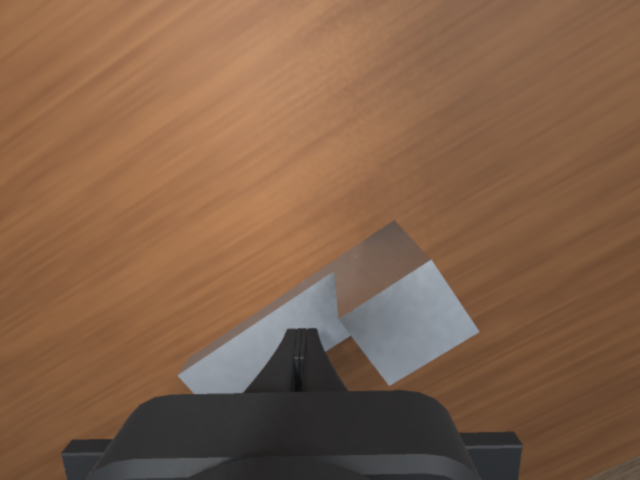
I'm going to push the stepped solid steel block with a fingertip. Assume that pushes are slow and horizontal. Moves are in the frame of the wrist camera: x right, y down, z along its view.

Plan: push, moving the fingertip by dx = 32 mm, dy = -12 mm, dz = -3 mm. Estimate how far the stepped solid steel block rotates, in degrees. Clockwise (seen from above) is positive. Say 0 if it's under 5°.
0

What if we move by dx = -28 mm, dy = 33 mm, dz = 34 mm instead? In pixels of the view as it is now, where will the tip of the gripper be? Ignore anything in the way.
(253, 388)

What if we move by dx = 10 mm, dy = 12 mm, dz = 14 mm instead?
(323, 362)

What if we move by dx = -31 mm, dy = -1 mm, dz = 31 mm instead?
(246, 328)
